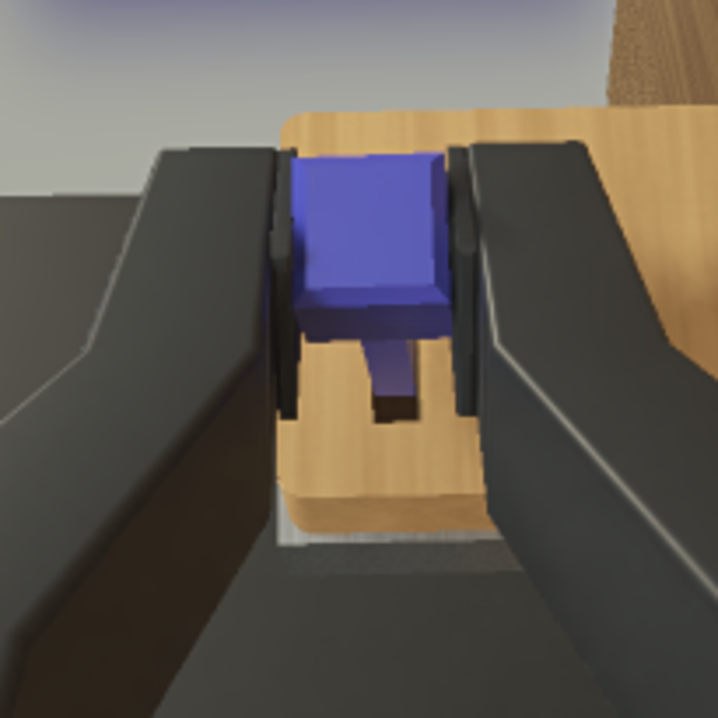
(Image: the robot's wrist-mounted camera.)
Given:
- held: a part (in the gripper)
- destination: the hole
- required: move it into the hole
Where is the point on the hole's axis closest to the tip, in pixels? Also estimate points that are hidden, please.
[396, 344]
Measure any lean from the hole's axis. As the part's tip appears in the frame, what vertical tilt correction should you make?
Tip tilted down
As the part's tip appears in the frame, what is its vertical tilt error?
Tip tilted up
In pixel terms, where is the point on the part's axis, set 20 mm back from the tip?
[382, 293]
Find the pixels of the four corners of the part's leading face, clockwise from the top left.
[373, 310], [413, 309], [415, 395], [375, 396]
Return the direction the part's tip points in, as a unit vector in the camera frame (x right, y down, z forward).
[0.05, 0.43, 0.90]
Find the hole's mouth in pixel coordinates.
[396, 376]
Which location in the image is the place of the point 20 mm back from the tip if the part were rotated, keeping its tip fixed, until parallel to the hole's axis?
[395, 282]
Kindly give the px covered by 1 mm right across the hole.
10.8
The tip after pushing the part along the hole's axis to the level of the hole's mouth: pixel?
[394, 384]
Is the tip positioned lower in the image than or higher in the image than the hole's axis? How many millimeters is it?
Lower, 0.7 mm
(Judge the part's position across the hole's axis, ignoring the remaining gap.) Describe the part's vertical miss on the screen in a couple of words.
Too far down
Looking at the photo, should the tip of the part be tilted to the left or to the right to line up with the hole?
To the left.
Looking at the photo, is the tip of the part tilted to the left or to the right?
To the right.
